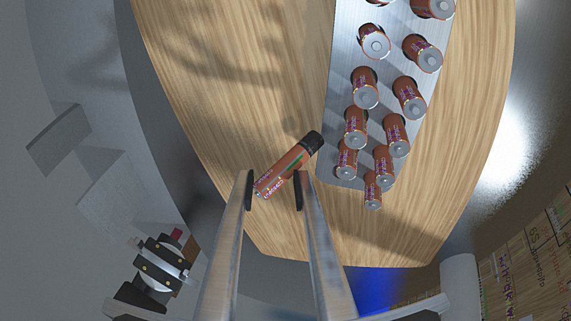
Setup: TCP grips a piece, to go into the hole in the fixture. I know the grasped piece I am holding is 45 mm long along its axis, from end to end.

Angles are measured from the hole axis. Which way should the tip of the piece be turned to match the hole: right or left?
Left
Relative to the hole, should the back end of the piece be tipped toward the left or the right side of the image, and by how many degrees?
Toward the right side, 28.5 degrees
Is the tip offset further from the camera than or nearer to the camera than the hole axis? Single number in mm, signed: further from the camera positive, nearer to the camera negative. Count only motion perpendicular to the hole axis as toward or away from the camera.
-25.8
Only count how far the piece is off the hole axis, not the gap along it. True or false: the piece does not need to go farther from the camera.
False
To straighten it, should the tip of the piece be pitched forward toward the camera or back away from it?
The tip should be pitched back away from the camera.
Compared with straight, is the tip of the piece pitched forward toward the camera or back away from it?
The tip is pitched forward toward the camera.
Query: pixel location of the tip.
(317, 137)
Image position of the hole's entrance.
(342, 171)
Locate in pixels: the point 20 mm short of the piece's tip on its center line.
(292, 161)
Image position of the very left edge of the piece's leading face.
(310, 132)
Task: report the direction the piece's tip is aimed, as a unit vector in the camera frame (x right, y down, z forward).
[0.69, -0.65, 0.33]
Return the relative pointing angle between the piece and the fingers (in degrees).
54.9
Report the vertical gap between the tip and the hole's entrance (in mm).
3.7
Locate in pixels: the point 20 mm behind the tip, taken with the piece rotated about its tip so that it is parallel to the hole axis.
(310, 161)
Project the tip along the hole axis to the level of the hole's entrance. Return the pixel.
(318, 133)
